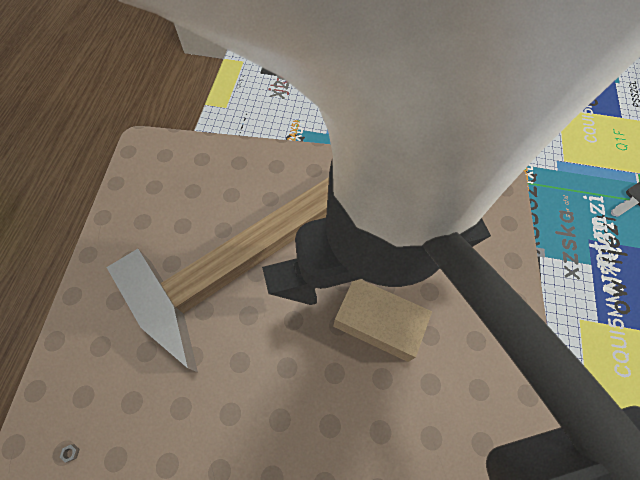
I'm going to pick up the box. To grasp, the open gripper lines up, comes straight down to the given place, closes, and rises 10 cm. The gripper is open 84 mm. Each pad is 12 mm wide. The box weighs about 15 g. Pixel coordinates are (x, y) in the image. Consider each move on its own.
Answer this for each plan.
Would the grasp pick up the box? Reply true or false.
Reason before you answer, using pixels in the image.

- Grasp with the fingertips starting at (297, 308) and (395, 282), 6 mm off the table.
Way in: clear.
The fingers overlap it by 19 mm from their tips.
They meet a corner or a slope.
That's too steep for friction to hold.
Answer: false

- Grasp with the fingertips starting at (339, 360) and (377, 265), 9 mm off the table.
Way in: clear.
The fingers overlap it by 16 mm from their tips.
Width at the pads: 37 mm
Once gripped, the pads press on it head-on.
Weight: about 15 g
Center of mass: (381, 319), 18 mm horizontally from the middle of where it's gripped
The pads can hold that.
Answer: true
